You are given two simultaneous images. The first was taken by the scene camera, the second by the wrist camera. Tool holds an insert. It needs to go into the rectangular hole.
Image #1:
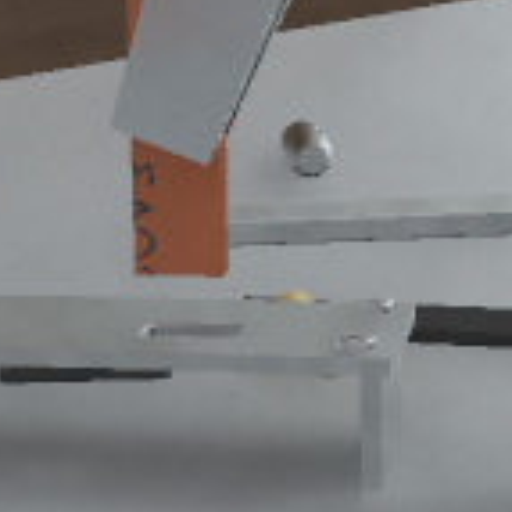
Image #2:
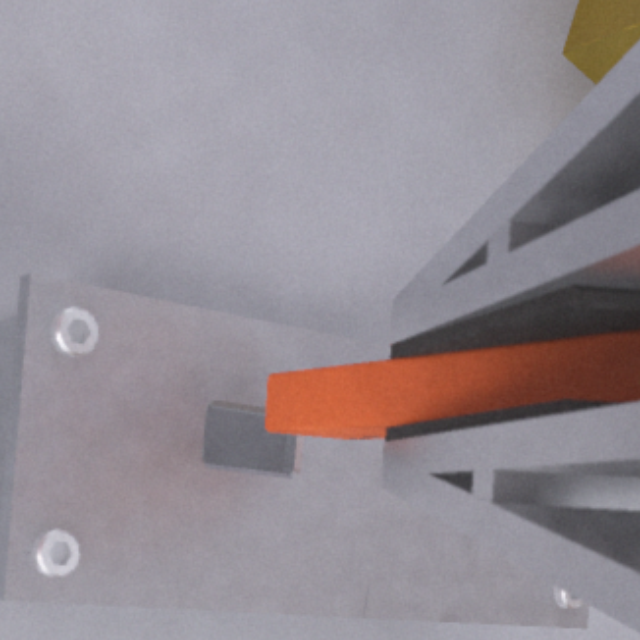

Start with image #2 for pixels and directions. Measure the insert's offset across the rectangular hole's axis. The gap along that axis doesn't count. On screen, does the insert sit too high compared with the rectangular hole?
Yes

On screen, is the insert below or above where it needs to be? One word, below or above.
above

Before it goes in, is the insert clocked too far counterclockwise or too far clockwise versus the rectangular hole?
counterclockwise

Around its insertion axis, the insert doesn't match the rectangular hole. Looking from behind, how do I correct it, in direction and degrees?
Clockwise by 2°

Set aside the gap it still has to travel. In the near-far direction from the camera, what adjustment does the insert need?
Move it nearer the camera.

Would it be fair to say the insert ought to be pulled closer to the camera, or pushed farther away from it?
pulled

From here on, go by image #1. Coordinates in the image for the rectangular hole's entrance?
(191, 329)

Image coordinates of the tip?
(182, 271)

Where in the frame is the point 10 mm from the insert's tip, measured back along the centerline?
(180, 205)

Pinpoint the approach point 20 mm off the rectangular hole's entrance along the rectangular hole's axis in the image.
(187, 198)

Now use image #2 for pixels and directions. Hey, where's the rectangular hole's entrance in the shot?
(254, 440)

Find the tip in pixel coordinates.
(313, 407)

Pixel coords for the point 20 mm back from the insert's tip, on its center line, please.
(447, 397)

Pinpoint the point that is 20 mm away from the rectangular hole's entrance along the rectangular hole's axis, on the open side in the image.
(371, 435)

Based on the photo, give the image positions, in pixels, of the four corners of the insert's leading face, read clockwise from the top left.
(268, 372), (359, 384), (356, 440), (264, 431)

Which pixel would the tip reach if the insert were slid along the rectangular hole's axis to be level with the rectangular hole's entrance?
(260, 411)

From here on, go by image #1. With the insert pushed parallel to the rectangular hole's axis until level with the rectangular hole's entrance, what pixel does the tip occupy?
(183, 335)

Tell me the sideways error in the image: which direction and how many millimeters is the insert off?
Left, 1.1 mm

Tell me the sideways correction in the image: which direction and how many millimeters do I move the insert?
Right, 1.1 mm
